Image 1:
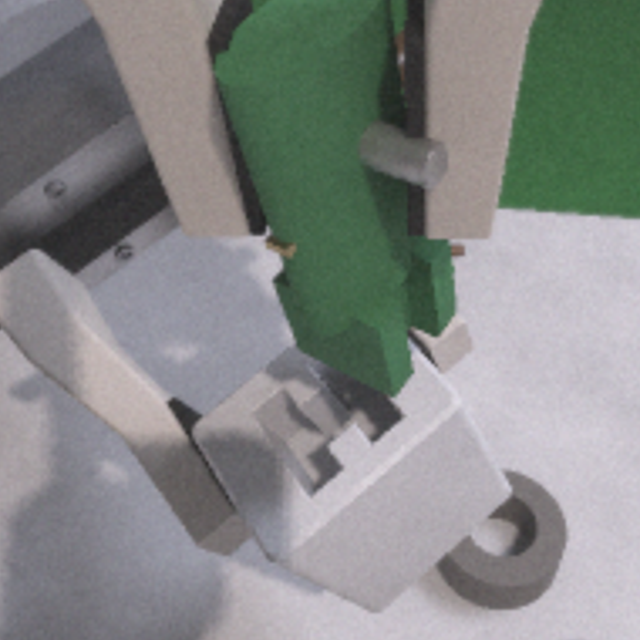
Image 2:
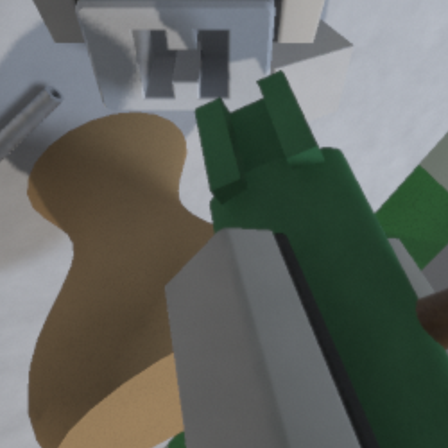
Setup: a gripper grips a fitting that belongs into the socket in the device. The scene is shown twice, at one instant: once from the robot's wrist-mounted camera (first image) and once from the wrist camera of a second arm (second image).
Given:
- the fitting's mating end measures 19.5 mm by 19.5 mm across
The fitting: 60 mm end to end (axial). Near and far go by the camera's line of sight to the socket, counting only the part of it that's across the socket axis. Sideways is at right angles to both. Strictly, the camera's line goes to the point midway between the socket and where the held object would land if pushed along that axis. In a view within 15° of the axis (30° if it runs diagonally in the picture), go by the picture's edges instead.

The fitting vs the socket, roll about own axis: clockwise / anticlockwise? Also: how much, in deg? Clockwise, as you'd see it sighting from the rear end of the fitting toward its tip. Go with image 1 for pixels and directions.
22 degrees anticlockwise
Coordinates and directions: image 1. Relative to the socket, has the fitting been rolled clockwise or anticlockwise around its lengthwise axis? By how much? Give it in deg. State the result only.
22 degrees anticlockwise
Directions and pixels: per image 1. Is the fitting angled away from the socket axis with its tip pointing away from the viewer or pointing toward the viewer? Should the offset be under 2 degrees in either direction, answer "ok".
ok
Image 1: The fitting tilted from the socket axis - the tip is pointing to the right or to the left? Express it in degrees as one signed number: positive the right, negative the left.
-12
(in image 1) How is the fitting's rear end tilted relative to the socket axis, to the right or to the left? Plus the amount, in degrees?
12 degrees right
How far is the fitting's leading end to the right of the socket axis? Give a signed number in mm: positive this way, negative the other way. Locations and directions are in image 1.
16.1
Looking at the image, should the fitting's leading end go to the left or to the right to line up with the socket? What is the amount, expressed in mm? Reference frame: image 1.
16.1 mm left
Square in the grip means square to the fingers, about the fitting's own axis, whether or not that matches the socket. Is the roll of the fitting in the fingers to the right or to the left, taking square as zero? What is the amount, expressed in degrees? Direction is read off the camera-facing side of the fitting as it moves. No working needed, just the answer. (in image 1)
31 degrees left
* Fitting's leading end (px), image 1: (379, 334)
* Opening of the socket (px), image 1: (324, 414)
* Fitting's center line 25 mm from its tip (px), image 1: (355, 233)
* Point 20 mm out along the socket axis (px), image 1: (279, 368)
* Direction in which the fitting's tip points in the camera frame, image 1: [0.08, 0.65, 0.76]
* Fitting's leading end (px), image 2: (253, 115)
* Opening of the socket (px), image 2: (183, 67)
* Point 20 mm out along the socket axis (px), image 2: (173, 134)
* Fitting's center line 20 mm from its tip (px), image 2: (281, 197)
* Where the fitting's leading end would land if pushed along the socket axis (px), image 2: (251, 74)
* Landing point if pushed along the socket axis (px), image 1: (400, 366)
